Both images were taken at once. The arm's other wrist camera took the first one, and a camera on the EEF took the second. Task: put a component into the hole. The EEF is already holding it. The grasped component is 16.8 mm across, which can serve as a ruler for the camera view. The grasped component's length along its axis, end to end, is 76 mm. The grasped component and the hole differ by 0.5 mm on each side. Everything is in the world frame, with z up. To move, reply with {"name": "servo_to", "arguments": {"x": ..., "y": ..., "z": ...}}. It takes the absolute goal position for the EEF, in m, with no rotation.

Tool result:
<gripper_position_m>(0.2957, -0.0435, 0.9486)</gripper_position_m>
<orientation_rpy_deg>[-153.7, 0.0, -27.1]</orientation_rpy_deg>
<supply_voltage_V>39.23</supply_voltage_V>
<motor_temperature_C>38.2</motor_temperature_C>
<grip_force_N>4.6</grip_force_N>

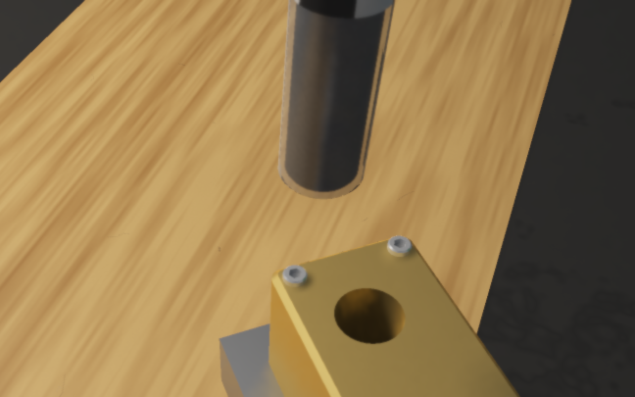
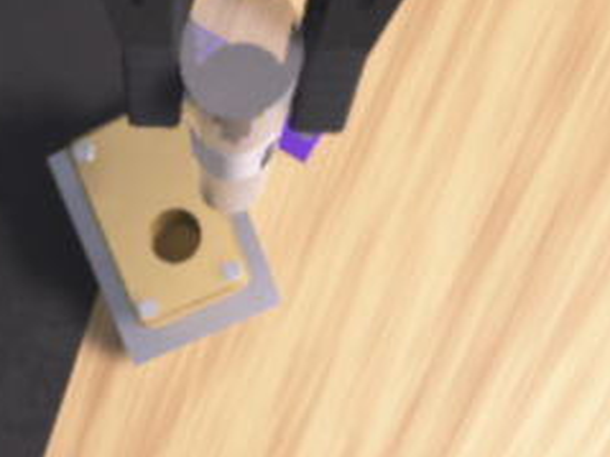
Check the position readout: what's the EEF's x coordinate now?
0.2957

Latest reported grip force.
4.6 N

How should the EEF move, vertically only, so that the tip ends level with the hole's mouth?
{"name": "servo_to", "arguments": {"x": 0.2957, "y": -0.0435, "z": 0.8963}}

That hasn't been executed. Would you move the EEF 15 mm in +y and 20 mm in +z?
{"name": "servo_to", "arguments": {"x": 0.2957, "y": -0.0285, "z": 0.9686}}
